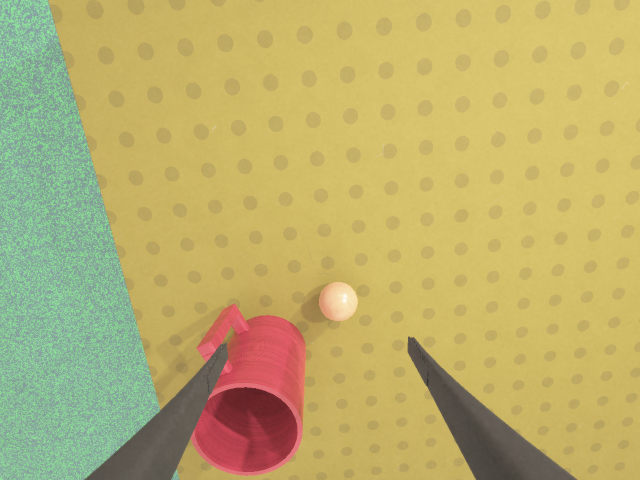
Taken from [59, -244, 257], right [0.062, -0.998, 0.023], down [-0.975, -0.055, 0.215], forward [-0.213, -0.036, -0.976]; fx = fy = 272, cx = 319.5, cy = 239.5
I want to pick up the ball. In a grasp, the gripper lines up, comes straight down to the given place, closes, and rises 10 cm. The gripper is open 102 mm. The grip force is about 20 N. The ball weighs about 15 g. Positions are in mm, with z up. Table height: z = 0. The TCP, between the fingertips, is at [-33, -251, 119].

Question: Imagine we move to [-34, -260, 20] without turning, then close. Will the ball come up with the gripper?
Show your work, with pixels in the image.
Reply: Open fingertips: [270, 285] and [380, 282]
Their height above the table: 20 mm
Way in: clear.
The fingers overlap it by 9 mm from their tips.
They only catch its edge, so the first finger pushes it aside.
Answer: No.

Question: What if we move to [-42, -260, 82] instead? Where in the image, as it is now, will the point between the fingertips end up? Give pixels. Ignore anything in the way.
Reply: [328, 327]

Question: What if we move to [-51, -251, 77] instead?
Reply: [315, 333]

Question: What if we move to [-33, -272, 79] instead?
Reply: [346, 314]

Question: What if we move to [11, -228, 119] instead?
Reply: [277, 271]

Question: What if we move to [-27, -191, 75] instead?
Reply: [233, 298]

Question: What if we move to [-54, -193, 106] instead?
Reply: [222, 359]

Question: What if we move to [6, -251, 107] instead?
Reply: [321, 273]

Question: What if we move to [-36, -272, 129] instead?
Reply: [357, 364]
